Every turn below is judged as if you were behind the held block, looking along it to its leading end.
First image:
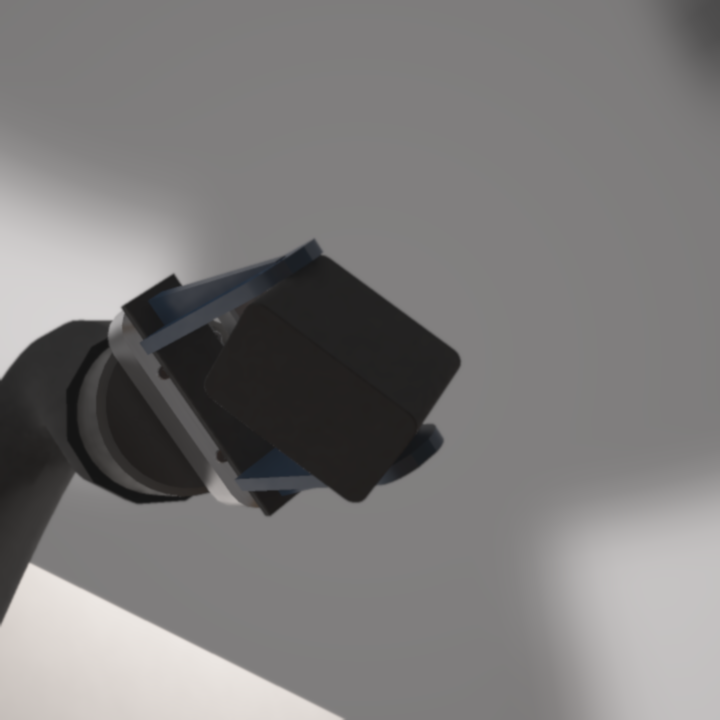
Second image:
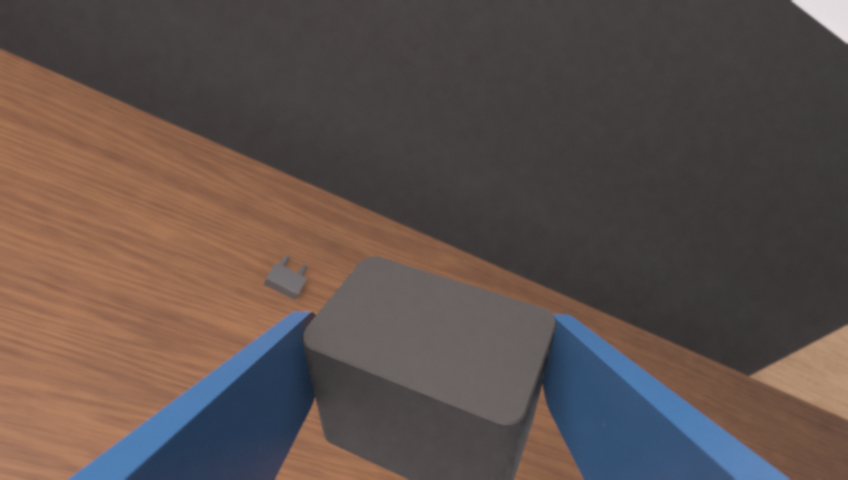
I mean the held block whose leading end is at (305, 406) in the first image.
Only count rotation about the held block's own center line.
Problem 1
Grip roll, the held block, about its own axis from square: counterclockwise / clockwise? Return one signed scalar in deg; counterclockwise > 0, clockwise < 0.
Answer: -24
